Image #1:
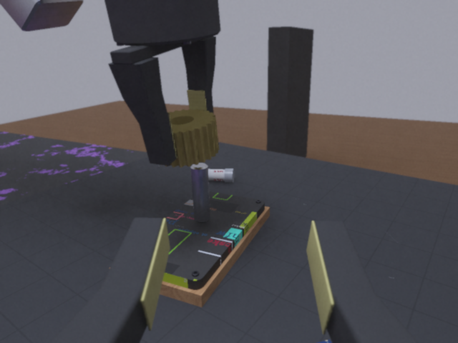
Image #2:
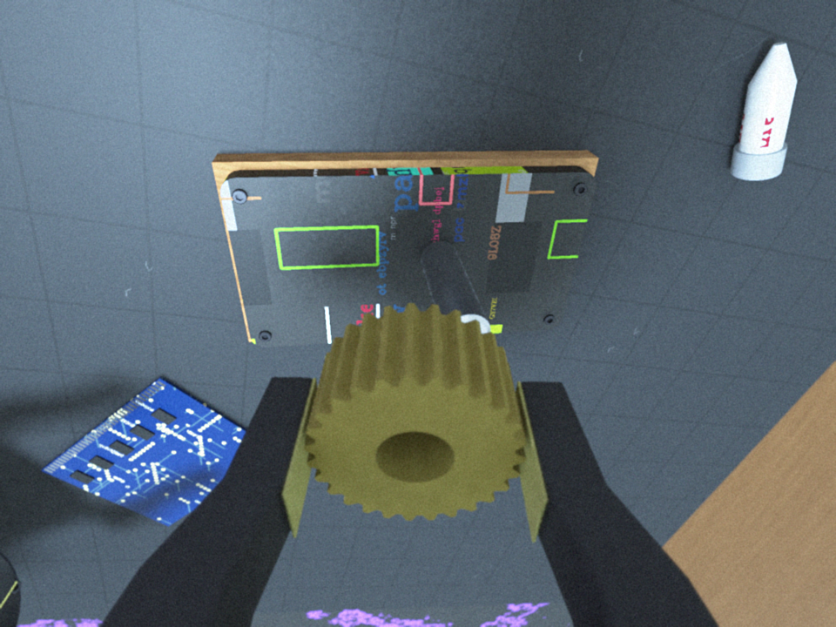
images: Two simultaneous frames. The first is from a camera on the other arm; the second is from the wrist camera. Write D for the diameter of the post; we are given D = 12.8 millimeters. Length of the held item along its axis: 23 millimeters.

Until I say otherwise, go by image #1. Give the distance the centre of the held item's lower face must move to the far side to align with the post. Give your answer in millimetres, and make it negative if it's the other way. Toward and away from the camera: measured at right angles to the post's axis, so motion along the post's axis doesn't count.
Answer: 14
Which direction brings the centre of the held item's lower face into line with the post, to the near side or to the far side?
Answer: far side
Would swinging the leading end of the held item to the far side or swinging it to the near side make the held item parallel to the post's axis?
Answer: near side
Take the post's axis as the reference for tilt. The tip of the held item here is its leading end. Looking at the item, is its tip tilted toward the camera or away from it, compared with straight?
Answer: away
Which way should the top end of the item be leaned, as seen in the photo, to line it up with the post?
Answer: Right
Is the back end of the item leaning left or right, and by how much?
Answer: Left, 4°
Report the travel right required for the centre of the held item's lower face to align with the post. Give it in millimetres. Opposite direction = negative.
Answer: 8
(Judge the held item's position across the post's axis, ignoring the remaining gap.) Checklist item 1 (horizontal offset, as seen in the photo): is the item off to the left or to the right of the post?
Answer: Left
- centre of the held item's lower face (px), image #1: (186, 152)
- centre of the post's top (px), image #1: (199, 165)
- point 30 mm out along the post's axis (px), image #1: (196, 125)
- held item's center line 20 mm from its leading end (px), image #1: (182, 124)
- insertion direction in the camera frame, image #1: [0.02, 0.94, 0.35]
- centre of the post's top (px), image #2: (468, 336)
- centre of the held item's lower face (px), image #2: (416, 379)
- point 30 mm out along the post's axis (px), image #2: (500, 420)
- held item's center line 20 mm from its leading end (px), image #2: (415, 446)
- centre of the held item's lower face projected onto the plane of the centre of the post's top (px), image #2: (408, 341)
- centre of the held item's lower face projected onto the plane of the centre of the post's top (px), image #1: (188, 172)
